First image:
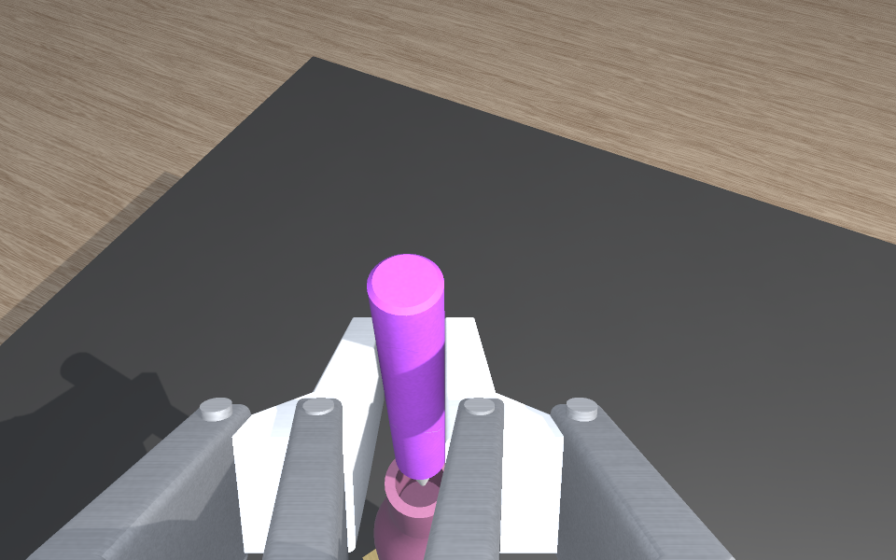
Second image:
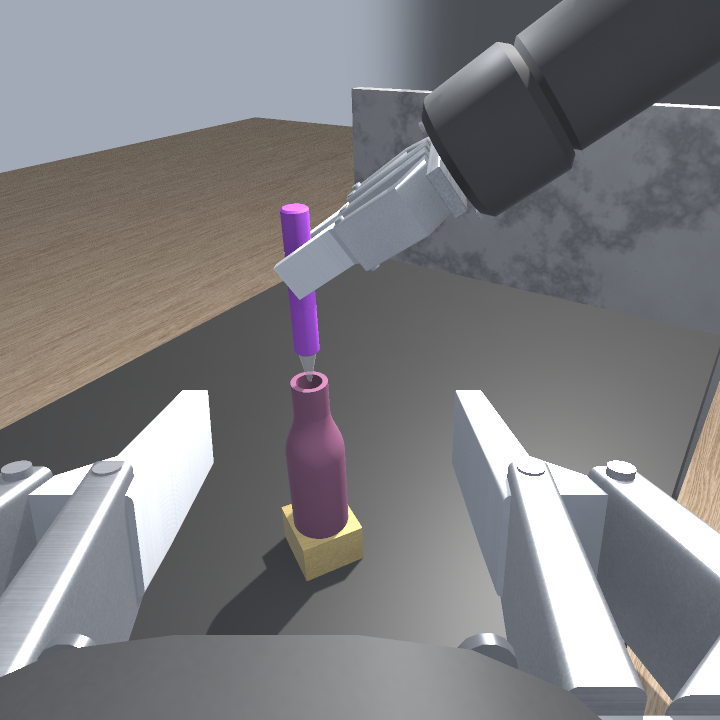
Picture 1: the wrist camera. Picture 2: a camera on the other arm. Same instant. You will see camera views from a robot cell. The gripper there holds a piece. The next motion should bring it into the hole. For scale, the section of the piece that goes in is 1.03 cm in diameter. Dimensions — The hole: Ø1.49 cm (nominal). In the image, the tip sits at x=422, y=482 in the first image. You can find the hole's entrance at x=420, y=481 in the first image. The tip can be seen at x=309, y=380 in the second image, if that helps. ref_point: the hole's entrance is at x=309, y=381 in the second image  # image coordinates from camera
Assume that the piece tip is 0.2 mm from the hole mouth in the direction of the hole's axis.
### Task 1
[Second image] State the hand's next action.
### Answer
It's lined up and straight, so guide it straight in.
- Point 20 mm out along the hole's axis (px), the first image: x=418, y=455
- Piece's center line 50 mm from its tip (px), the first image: x=416, y=405
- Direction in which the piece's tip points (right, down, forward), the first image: [0.01, 0.61, 0.79]
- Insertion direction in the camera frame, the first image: [0.00, 0.61, 0.79]
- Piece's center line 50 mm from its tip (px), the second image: x=302, y=300
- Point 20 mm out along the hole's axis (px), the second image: x=306, y=350
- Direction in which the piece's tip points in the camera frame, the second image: [0.03, 0.85, 0.52]
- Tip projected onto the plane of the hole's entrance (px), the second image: x=309, y=380
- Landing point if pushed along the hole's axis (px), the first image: x=422, y=482
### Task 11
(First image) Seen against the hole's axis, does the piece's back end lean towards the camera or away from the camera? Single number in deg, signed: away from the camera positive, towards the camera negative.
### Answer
0
